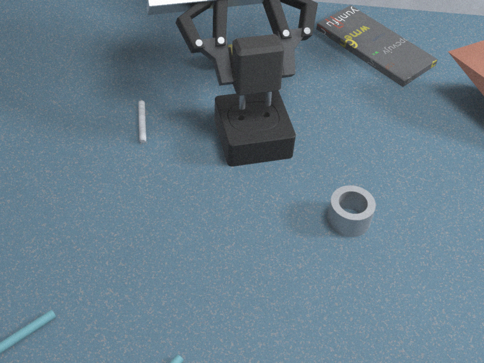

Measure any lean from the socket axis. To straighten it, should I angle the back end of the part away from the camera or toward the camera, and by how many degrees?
Toward the camera, 3.5 degrees
